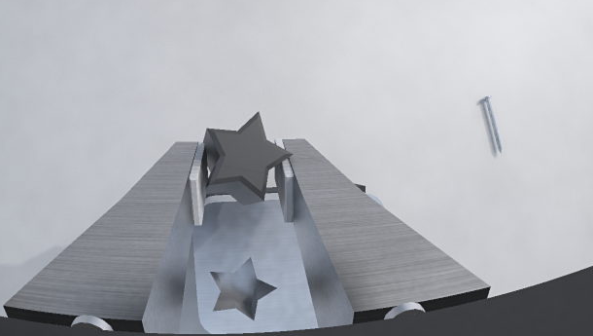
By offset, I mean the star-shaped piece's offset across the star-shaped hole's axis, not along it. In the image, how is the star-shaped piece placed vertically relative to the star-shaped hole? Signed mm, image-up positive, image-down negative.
+43.6 mm
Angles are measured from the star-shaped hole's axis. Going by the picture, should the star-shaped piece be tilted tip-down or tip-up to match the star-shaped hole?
tip-up
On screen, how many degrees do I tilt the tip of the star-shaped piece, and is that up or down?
9°, up
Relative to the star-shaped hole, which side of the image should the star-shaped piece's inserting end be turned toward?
Right
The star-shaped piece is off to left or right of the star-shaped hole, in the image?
Left
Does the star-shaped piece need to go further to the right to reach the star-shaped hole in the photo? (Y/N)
Y
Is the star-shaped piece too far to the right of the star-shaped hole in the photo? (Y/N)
N
